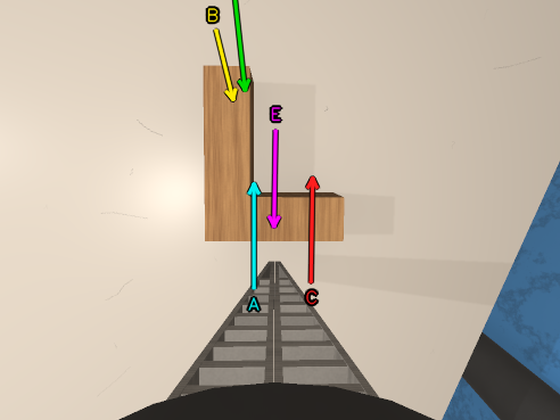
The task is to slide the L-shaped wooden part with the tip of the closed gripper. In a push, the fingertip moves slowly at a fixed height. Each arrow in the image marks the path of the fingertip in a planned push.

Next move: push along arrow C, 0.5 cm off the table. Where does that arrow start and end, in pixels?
From (311, 282) to (312, 178)

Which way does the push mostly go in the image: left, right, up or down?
up

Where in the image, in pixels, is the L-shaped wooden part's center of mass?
(254, 177)

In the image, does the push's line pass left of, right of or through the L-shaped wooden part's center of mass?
Right of it

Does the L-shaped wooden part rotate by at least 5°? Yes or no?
Yes
